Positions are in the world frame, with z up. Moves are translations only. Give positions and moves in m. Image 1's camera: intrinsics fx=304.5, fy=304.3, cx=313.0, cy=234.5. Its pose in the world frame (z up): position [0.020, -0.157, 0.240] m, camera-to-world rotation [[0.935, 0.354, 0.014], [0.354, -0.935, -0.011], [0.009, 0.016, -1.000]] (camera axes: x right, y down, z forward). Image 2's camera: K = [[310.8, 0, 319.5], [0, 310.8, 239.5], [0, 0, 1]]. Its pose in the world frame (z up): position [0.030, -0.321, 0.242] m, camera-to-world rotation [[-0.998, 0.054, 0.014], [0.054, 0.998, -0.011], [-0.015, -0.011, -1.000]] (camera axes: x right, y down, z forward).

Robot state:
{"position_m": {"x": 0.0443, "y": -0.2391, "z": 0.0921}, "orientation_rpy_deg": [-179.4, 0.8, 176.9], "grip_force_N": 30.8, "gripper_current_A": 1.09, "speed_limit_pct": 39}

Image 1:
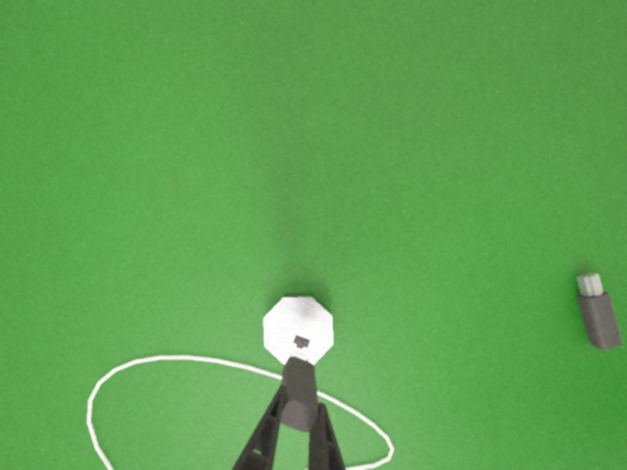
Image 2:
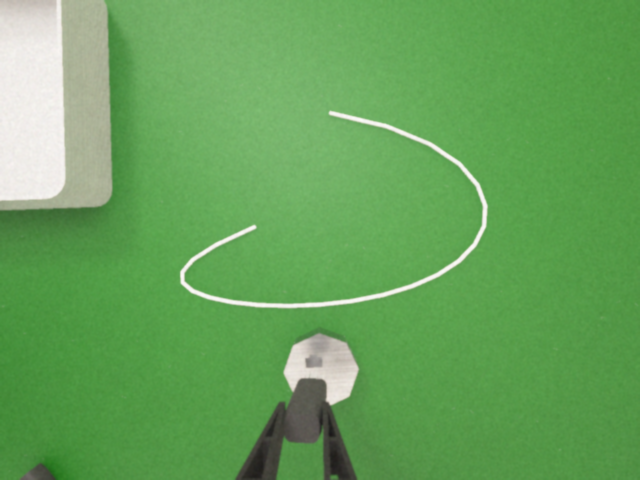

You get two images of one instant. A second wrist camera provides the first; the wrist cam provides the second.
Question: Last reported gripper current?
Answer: 1.09 A
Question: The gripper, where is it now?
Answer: {"x": 0.0443, "y": -0.2391, "z": 0.0921}
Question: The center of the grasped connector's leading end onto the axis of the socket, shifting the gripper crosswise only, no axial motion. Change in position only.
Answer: {"x": 0.0015, "y": -0.0001, "z": 0.0000}
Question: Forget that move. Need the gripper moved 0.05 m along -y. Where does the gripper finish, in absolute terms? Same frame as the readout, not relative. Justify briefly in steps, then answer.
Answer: Now at {"x": 0.0443, "y": -0.2391, "z": 0.0921}
Move by {"x": 0.0000, "y": -0.0500, "z": 0.0000}
x: 0.0443 + 0.0000 = 0.0443
y: -0.2391 - 0.0500 = -0.2891
z: 0.0921 + 0.0000 = 0.0921
Answer: {"x": 0.0443, "y": -0.2891, "z": 0.0921}
